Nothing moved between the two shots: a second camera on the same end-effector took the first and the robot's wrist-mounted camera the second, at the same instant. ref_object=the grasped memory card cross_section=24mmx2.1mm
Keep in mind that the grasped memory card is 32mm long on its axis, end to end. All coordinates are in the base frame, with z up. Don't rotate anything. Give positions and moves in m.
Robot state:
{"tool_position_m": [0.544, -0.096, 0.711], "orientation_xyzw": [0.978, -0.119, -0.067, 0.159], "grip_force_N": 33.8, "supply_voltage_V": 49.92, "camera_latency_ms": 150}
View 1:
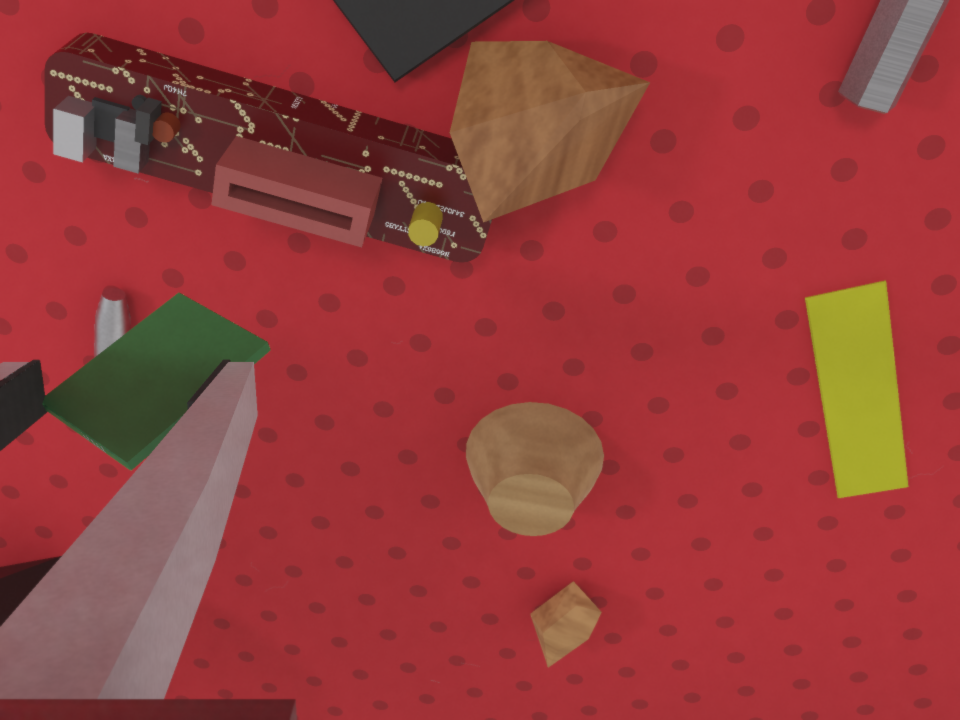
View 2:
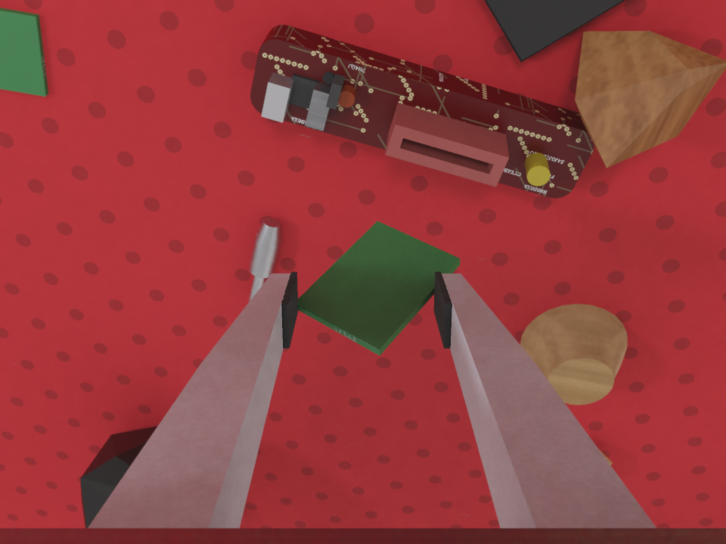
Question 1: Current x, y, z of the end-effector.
[0.544, -0.096, 0.711]
